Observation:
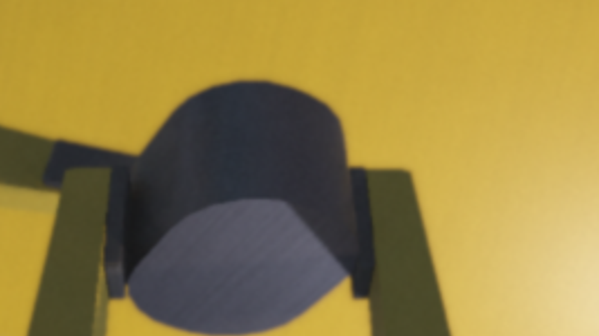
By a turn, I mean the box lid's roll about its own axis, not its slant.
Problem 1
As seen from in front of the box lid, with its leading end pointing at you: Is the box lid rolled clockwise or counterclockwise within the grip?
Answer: counterclockwise
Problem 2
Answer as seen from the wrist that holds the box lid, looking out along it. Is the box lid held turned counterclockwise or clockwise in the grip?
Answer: clockwise
